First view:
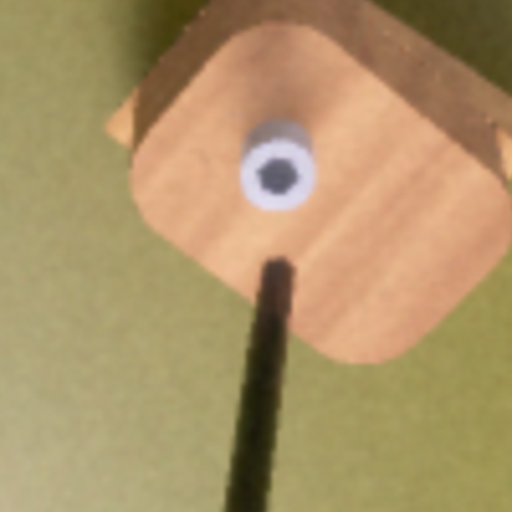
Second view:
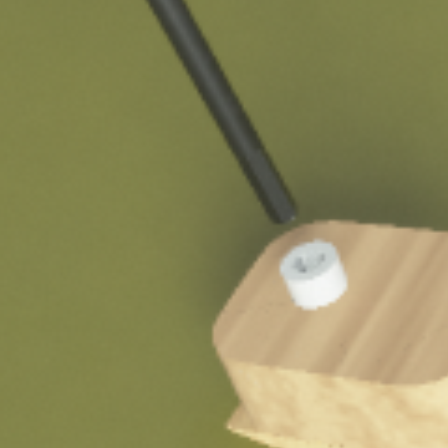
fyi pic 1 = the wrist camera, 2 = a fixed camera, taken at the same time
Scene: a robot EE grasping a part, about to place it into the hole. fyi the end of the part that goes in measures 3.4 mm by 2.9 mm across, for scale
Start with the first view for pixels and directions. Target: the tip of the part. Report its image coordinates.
(277, 272)
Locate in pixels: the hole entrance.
(278, 176)
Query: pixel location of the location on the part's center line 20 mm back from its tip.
(261, 394)
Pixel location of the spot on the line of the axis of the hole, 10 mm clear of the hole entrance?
(281, 232)
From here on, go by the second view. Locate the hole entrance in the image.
(308, 261)
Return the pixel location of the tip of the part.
(285, 215)
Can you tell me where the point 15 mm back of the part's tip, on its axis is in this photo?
(227, 112)
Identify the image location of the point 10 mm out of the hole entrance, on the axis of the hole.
(281, 195)
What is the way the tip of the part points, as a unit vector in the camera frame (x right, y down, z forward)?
[0.41, 0.69, 0.59]
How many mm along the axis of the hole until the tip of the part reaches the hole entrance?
10.0 mm
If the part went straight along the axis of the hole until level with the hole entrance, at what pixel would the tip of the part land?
(312, 281)
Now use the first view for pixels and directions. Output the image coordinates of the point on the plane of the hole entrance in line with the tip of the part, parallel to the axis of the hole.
(274, 215)
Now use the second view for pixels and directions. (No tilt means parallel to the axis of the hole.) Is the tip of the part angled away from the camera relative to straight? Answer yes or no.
no
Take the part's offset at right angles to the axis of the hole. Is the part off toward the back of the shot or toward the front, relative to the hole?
Toward the front
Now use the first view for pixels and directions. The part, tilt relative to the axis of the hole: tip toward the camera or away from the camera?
away
